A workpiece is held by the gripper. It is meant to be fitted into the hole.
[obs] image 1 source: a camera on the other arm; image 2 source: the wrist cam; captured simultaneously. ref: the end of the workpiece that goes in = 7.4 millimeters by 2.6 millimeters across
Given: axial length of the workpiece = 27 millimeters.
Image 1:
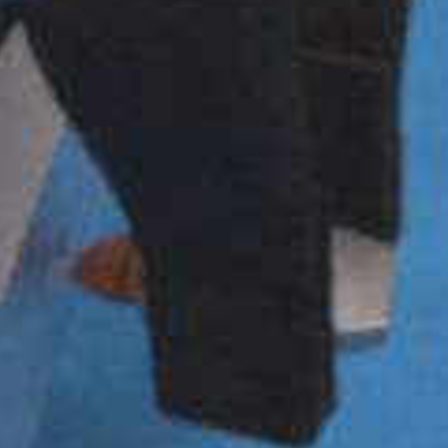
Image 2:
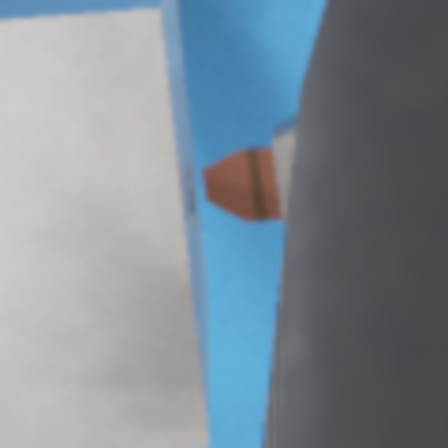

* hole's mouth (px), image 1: (57, 265)
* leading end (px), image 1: (73, 269)
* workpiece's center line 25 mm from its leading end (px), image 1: (364, 293)
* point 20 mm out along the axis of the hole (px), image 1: (288, 302)
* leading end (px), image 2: (204, 182)
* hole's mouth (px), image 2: (191, 200)
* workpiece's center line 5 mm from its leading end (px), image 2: (261, 177)
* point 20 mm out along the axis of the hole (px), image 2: (420, 181)
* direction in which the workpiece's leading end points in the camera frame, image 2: [-1.00, 0.09, 0.03]
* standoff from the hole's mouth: 1.2 mm
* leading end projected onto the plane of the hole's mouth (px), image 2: (190, 183)
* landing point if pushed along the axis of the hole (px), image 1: (60, 267)
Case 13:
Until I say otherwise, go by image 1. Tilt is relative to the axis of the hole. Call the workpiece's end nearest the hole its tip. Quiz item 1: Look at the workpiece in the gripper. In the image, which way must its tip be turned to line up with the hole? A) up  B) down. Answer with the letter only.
A
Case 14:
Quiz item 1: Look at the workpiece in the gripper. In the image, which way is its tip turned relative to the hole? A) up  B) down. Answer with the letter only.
B
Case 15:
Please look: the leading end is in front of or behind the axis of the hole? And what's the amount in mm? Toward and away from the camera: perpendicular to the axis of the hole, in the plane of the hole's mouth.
behind, 1.5 mm
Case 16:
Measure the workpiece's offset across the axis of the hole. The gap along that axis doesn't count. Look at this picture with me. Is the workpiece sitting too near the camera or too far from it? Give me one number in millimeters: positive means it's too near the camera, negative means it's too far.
-1.5 mm
